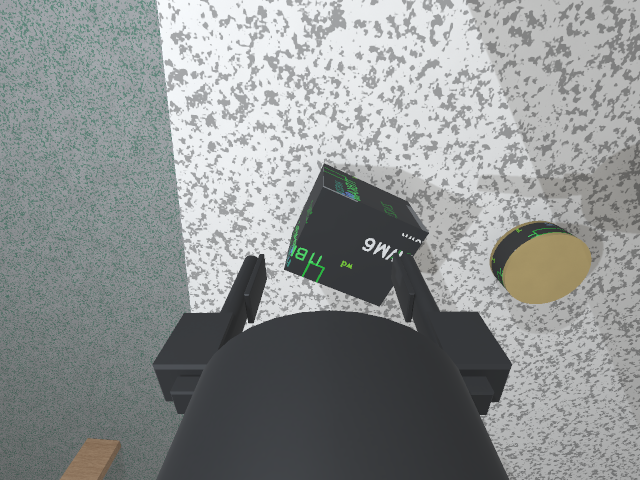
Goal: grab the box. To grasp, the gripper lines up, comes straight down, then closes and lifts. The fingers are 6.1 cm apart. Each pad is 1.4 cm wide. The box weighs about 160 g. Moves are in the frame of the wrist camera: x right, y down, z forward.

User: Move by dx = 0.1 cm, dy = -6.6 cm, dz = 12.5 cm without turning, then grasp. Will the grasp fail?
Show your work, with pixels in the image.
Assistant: Open fingertips: (291, 180) and (360, 179)
Their height above the table: 4.7 cm
Way in: clear.
The fingers overlap it by 3.1 cm from their tips.
They meet a corner or a slope.
That's too steep for friction to hold.
Answer: Yes

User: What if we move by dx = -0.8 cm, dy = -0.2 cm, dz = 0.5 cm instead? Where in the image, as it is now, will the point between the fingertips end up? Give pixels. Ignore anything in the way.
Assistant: (311, 262)

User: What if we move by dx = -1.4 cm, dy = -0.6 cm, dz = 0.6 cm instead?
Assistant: (301, 253)

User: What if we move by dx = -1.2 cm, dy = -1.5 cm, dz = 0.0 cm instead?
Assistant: (303, 234)

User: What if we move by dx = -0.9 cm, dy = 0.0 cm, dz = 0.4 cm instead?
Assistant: (309, 265)

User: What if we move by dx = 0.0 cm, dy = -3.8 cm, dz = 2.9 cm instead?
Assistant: (327, 194)

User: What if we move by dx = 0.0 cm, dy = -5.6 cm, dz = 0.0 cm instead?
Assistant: (328, 151)

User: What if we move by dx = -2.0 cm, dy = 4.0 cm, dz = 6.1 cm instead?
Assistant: (296, 317)

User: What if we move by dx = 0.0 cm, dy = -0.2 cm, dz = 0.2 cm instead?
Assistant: (328, 261)
